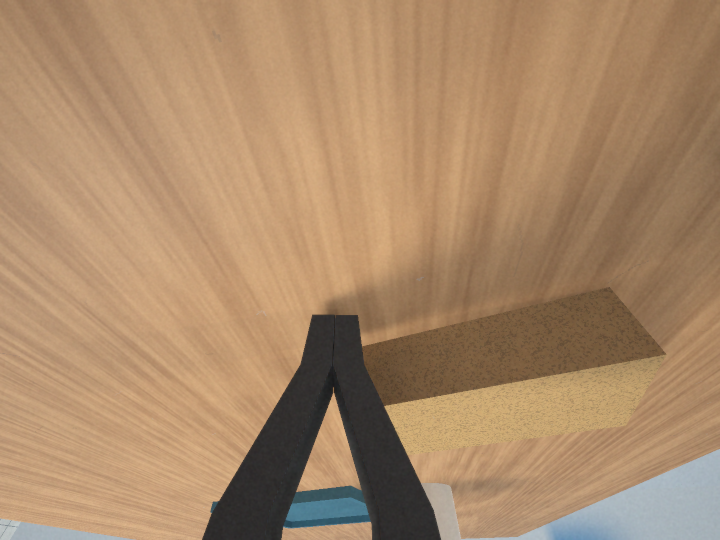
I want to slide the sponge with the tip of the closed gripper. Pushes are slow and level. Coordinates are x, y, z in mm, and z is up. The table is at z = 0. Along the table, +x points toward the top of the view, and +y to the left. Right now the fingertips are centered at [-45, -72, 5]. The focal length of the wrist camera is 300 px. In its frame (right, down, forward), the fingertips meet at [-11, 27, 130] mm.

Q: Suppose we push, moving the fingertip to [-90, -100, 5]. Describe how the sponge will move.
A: It slides, and turns counterclockwise by about 30° (seen from above).
